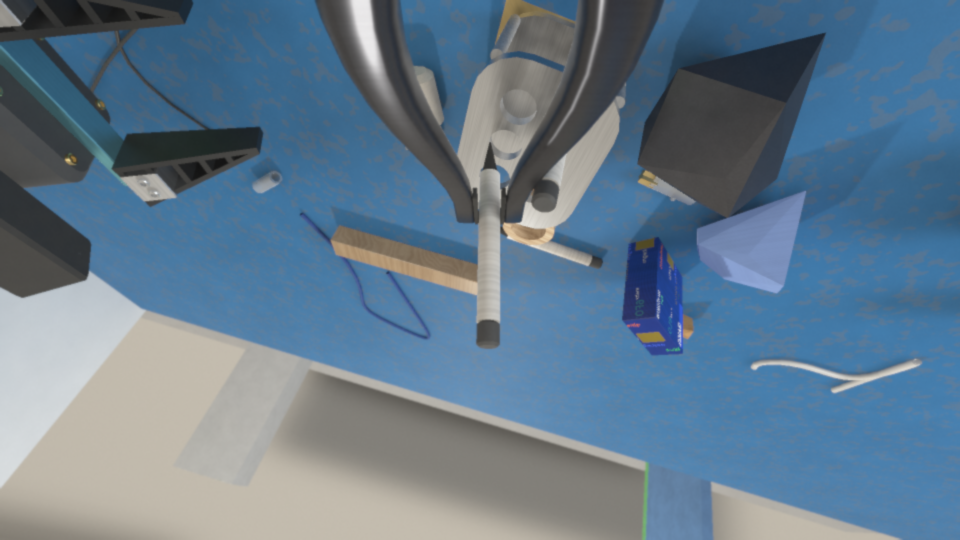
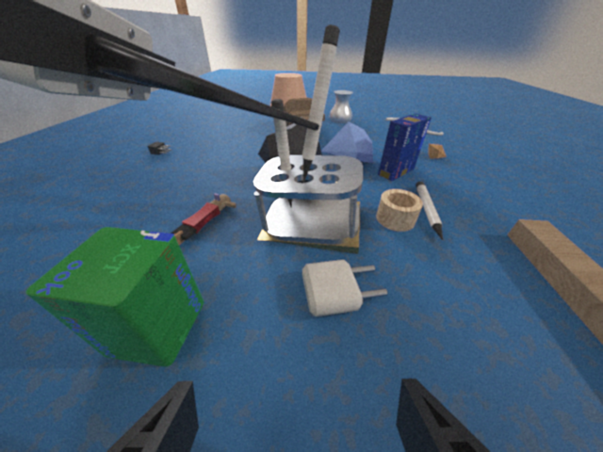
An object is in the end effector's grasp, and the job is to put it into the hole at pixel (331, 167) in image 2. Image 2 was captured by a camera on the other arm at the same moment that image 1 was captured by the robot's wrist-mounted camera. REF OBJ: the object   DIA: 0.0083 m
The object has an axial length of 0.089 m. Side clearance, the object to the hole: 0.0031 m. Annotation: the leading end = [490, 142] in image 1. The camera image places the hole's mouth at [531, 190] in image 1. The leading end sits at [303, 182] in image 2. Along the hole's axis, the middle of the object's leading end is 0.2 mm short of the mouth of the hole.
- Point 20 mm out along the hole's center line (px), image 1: [523, 219]
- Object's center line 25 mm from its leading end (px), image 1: [489, 191]
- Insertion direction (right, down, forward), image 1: [0.23, -0.76, 0.60]
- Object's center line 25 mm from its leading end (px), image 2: [310, 146]
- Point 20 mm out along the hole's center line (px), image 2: [331, 141]
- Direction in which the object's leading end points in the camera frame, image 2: [-0.18, 0.89, 0.41]
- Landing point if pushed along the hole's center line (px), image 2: [303, 182]
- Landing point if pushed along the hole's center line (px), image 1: [490, 142]
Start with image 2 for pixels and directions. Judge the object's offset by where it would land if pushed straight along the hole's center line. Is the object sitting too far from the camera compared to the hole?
No
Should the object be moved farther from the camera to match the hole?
Yes
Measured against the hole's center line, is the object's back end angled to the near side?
No
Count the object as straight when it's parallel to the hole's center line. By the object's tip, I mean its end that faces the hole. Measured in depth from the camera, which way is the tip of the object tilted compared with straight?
Toward the camera
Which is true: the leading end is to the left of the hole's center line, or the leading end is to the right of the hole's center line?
Left
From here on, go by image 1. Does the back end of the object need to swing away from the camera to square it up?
No
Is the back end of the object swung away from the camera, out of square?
Yes
